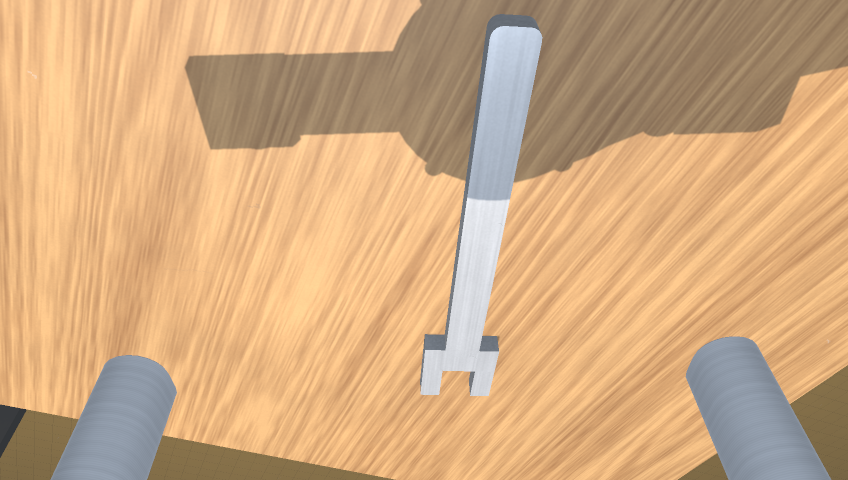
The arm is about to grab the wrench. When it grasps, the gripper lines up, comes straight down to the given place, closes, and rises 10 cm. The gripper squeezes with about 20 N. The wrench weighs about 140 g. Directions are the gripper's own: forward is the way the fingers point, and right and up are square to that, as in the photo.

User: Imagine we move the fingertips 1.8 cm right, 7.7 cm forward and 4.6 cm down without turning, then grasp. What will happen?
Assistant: It's held firmly, and lifts cleanly.
